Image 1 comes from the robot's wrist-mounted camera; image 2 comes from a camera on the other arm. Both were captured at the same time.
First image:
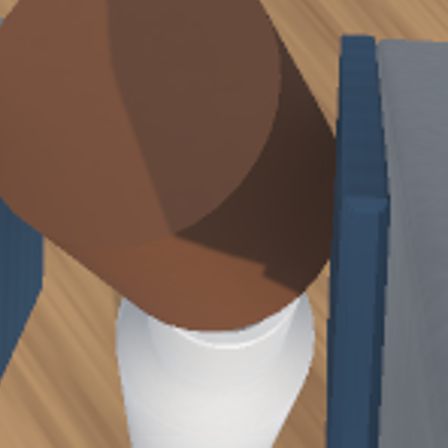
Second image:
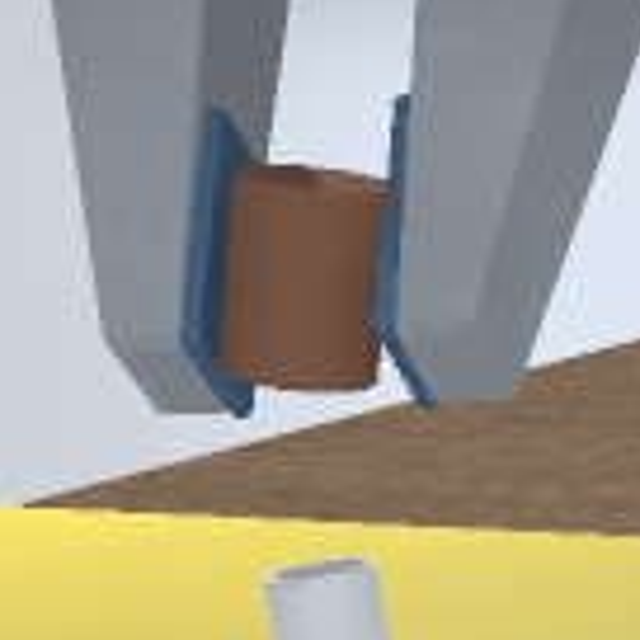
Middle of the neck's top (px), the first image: x=226, y=263
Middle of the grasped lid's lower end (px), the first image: x=219, y=195
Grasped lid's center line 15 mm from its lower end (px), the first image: x=150, y=115
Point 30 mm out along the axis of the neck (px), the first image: x=246, y=137
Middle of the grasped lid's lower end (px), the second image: x=298, y=376
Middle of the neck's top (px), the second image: x=320, y=569
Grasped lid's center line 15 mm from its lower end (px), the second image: x=312, y=224
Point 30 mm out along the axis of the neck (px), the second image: x=267, y=269
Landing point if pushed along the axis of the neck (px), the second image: x=331, y=567
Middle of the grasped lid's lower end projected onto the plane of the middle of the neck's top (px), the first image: x=210, y=267
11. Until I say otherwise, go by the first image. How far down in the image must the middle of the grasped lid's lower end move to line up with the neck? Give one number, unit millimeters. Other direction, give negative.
0
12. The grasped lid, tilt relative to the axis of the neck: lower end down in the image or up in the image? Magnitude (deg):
Down, 1 degree
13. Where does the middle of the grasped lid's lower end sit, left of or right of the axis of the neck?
Left
